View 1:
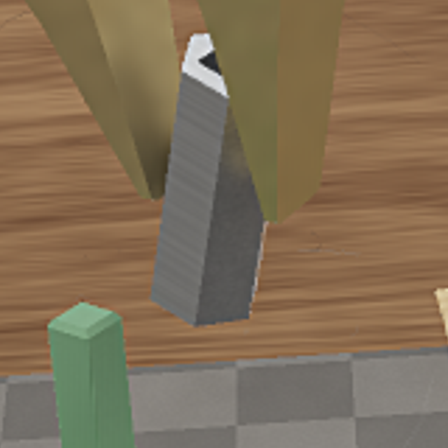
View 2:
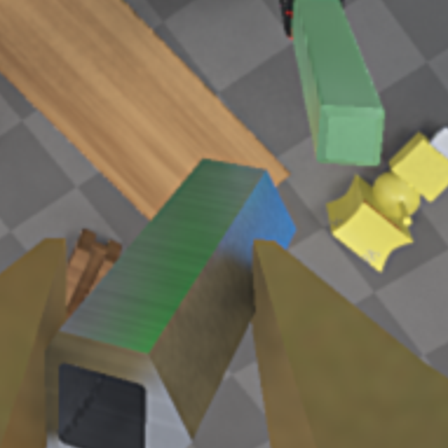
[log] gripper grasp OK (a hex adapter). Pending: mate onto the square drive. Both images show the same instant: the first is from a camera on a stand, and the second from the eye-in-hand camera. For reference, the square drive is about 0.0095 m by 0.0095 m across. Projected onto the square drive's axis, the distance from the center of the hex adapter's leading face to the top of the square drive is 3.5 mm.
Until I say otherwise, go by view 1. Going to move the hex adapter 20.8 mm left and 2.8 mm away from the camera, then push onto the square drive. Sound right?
No. Swing the hex adapter's rear end 10.5° left and 12.3° away from the camera, pivoting on its leading end. Then make that move, and push it straight on.
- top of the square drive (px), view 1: (83, 315)
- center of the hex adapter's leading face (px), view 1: (203, 292)
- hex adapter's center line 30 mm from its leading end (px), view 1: (224, 153)
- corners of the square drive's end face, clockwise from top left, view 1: (51, 319), (81, 300), (116, 311), (86, 330)
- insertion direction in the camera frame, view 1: [0.08, 0.87, 0.49]
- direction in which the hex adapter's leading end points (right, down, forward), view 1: [-0.12, 0.75, 0.65]
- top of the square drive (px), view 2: (351, 139)
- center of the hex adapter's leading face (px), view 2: (232, 215)
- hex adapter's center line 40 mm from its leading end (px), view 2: (132, 366)
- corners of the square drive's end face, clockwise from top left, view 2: (326, 113), (380, 116), (375, 164), (322, 161)
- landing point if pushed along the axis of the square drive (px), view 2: (232, 204)
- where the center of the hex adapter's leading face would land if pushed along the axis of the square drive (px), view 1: (205, 310)
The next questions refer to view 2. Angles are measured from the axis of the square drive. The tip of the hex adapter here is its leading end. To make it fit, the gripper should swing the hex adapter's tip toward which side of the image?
Left
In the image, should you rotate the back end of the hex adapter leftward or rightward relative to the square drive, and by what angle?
Rightward, 15.4°
